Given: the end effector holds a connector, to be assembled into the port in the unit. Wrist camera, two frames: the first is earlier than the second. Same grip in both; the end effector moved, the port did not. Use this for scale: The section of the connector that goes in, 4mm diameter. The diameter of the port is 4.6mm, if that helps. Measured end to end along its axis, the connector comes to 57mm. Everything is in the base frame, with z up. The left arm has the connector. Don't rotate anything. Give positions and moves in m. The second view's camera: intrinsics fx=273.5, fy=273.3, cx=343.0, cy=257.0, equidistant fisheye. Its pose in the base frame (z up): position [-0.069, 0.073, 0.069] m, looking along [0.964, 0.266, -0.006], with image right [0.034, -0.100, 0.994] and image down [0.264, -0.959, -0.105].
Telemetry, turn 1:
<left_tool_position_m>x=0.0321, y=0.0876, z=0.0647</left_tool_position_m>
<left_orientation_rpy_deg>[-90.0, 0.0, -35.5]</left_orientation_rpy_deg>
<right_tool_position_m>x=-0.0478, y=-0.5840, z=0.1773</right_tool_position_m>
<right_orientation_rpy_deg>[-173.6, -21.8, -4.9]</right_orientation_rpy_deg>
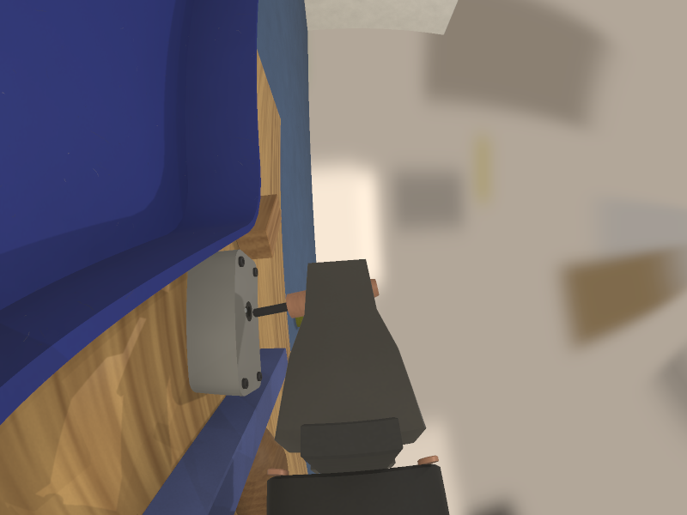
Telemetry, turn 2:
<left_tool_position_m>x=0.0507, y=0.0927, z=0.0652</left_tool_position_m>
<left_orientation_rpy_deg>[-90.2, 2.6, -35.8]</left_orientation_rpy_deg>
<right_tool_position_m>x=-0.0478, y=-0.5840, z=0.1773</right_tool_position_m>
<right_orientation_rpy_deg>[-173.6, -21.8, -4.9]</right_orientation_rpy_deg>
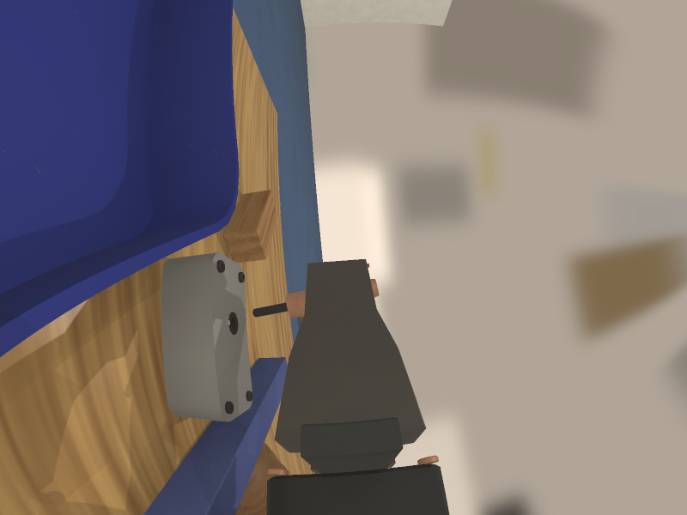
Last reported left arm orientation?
[-90.2, 2.6, -35.8]

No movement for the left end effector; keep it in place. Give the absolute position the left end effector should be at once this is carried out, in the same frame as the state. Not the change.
x=0.0507, y=0.0927, z=0.0652
